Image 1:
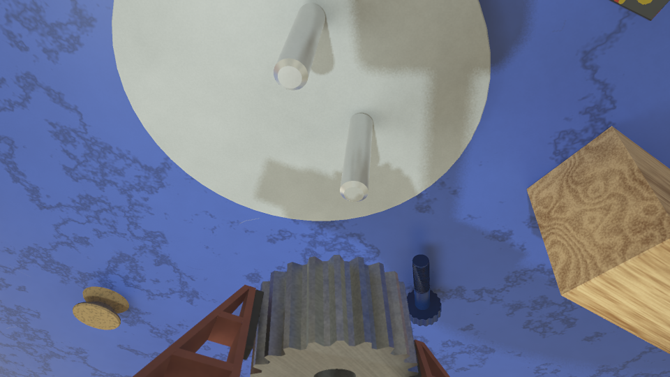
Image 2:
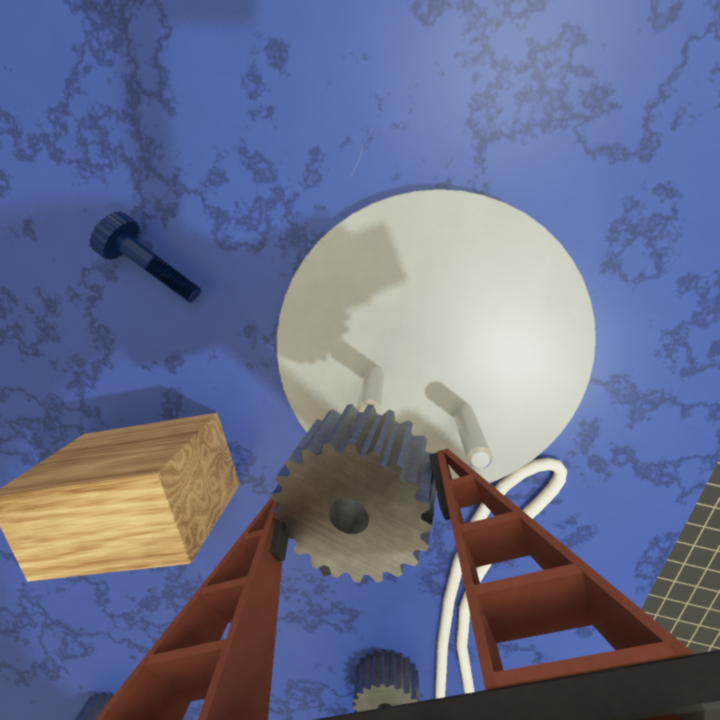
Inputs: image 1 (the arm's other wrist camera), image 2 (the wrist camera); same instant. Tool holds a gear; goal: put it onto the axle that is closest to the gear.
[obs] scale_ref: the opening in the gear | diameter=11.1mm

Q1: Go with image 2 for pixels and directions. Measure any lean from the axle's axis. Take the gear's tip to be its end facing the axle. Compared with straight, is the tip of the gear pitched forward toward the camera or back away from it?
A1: The tip is pitched forward toward the camera.
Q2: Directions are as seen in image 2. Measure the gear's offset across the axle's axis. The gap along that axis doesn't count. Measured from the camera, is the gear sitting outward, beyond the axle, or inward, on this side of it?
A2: Inward
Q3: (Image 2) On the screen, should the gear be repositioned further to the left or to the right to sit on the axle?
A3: It should be repositioned further to the left.
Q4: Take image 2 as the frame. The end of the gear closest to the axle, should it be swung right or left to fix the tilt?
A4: It should be swung left.
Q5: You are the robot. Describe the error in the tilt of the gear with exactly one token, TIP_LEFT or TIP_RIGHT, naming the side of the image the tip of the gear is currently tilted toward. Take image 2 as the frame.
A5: TIP_RIGHT
